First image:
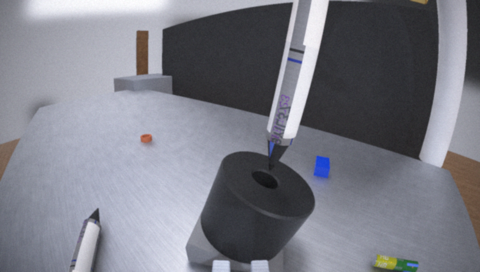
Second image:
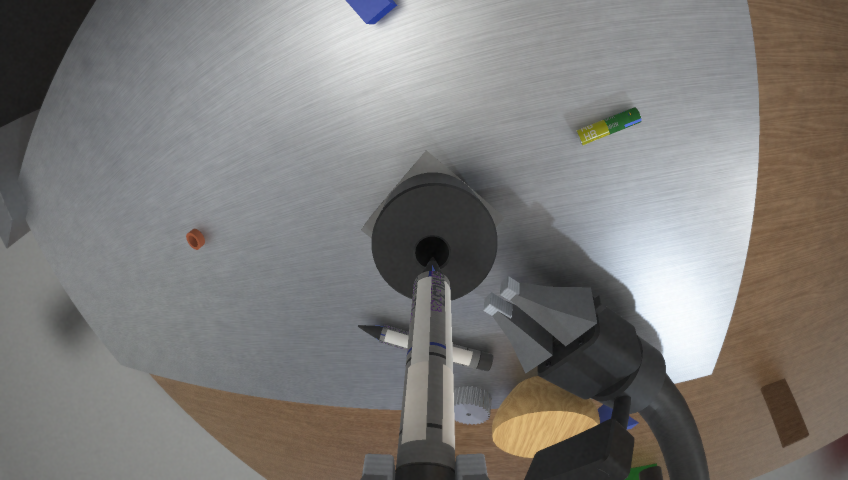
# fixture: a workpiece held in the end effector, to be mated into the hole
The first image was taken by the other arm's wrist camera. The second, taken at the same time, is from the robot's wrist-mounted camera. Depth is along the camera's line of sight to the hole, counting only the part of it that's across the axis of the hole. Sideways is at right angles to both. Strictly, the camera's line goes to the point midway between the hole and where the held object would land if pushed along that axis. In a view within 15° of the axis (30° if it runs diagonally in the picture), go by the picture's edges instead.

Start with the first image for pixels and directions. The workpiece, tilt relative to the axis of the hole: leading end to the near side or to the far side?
far side
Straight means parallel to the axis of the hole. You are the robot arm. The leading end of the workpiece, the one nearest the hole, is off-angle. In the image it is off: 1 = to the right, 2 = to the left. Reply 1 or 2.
1
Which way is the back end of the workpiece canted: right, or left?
It's canted left.
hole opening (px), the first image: (266,178)
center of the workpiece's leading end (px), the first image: (270,170)
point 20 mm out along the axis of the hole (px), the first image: (278,154)
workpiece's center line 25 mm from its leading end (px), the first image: (279,137)
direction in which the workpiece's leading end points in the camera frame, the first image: [-0.16, 0.87, 0.46]
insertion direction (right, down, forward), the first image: [-0.36, 0.86, 0.37]
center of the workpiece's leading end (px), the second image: (432,258)
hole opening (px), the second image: (432,253)
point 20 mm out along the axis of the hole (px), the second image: (433,266)
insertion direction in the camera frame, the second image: [0.00, -0.30, 0.95]
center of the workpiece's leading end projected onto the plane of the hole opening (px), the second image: (432,254)
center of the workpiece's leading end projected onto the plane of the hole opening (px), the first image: (265,178)
